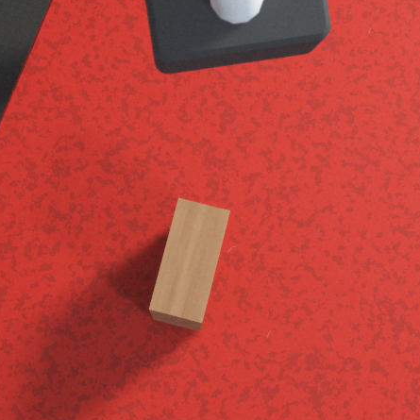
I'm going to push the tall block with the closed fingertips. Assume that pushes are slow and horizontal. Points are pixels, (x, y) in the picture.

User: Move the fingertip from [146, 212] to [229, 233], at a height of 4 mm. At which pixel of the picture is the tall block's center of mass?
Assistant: [189, 268]

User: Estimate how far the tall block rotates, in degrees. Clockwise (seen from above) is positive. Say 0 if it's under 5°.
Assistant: 39
